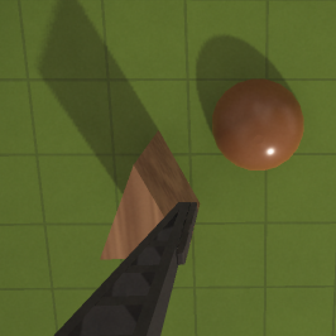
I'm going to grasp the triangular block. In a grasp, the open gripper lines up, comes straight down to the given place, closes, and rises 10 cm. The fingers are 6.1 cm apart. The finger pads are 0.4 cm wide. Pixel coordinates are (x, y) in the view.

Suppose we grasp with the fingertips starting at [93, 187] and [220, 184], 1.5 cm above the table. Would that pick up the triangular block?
Yes.
